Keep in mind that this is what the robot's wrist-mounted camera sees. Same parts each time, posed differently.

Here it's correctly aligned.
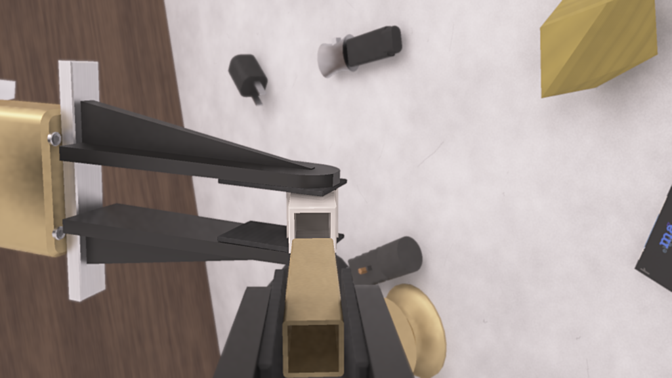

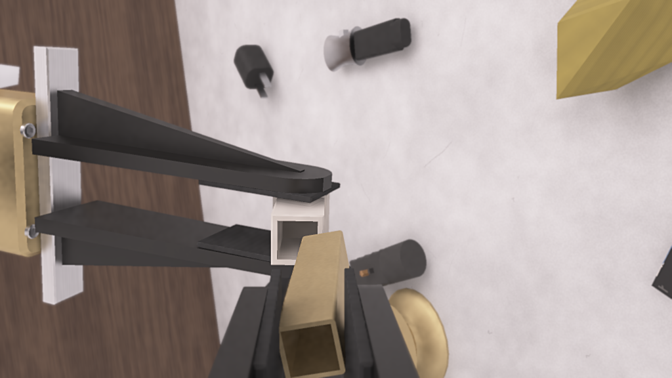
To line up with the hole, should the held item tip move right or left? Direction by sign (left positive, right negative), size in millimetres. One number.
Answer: 7.4
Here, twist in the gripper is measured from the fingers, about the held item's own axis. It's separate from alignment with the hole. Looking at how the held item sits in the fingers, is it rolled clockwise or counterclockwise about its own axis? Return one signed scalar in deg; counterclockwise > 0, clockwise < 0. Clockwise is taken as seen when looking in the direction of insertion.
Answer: 11
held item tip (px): (325, 252)
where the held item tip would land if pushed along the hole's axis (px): (325, 240)

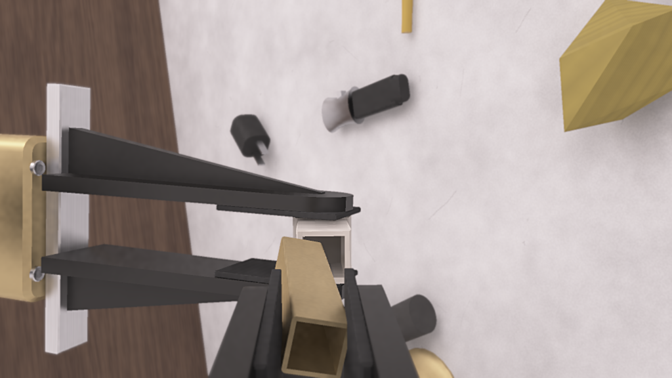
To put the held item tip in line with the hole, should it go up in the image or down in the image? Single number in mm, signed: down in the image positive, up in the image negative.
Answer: 0.2
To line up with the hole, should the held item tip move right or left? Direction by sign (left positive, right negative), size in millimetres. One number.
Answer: -6.3
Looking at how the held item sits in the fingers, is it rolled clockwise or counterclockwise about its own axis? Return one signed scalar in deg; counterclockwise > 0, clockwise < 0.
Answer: -12
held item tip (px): (298, 258)
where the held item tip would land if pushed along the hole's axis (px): (298, 256)

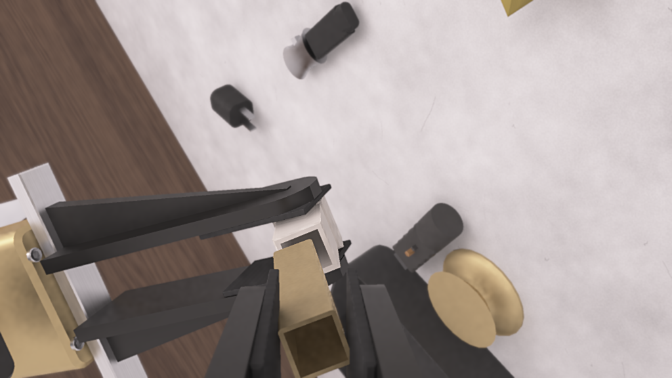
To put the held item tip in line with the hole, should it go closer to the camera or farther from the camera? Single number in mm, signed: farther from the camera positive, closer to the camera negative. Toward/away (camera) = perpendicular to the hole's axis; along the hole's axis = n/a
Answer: 0.7
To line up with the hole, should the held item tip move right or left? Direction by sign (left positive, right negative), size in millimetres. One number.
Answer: -1.8
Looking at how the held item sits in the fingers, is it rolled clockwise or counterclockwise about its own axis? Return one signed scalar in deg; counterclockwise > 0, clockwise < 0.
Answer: 19
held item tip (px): (298, 264)
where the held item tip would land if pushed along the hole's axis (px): (299, 251)

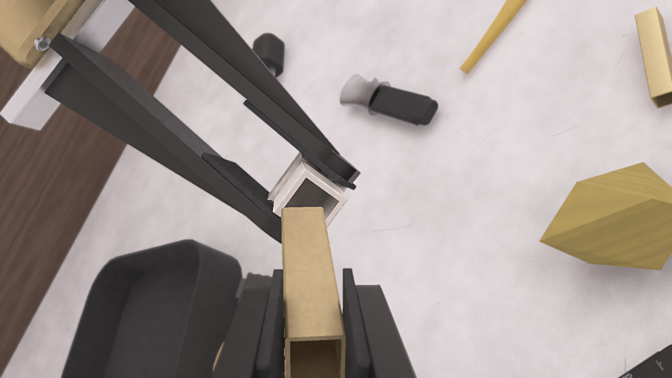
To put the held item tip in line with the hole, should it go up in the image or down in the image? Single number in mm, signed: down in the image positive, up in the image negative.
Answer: -3.4
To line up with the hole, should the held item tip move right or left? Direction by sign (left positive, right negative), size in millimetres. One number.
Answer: -2.3
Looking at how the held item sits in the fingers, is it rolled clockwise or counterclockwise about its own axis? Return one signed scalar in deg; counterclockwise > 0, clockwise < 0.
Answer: -1
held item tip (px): (302, 226)
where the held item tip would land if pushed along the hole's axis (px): (301, 219)

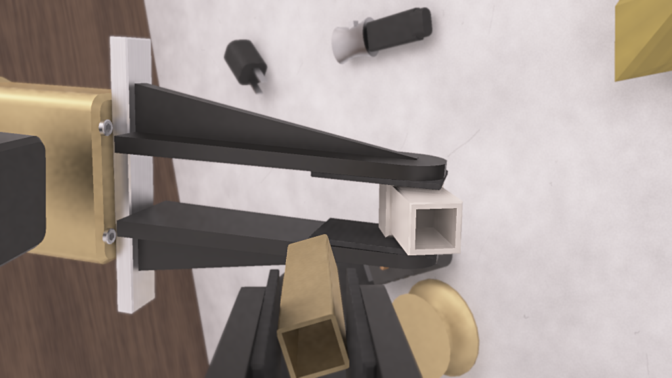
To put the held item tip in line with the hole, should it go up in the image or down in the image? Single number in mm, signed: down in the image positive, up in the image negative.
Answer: -5.8
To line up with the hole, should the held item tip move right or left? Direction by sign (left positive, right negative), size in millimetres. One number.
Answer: -31.2
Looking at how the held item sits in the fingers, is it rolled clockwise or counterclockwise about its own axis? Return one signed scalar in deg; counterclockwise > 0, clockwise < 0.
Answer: 16
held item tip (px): (312, 258)
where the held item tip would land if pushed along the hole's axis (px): (312, 255)

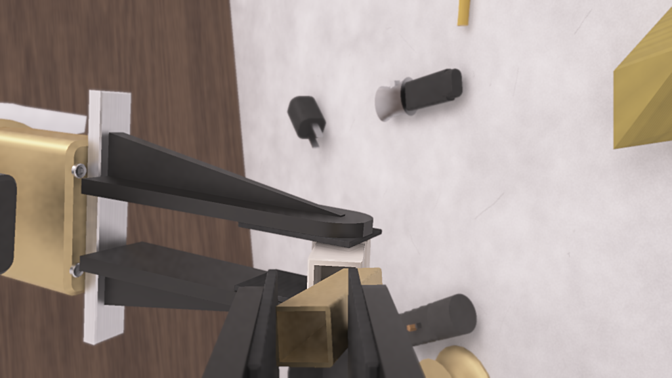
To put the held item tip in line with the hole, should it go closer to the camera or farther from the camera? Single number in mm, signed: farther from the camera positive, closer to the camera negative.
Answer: 2.1
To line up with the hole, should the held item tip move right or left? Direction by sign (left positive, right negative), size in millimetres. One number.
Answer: 7.0
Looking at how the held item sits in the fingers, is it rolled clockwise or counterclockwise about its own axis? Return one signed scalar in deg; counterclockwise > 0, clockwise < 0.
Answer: 3
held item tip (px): (362, 288)
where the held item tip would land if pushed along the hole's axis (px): (362, 284)
